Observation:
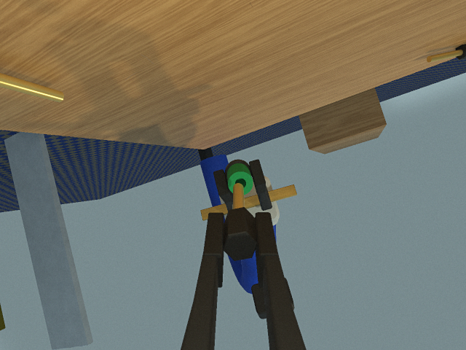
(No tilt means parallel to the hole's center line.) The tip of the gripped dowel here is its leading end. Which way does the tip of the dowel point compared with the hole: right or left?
Right
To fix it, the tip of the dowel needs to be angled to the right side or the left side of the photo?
It needs to be angled to the left side.
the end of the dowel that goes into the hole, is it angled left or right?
right
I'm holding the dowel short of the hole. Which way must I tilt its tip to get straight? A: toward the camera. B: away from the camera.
B
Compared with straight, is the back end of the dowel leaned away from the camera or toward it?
Away from the camera
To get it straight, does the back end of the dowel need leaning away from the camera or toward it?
Toward the camera
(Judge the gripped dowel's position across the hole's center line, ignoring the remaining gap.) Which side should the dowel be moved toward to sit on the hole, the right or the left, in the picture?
right
